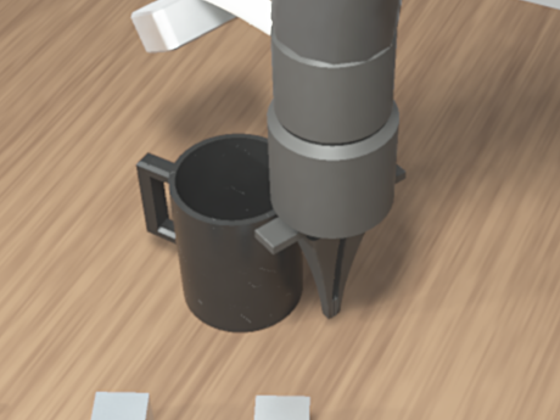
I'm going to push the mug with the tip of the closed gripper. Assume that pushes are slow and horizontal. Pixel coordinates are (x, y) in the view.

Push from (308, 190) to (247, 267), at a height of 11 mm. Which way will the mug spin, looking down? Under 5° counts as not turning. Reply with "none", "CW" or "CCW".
CW
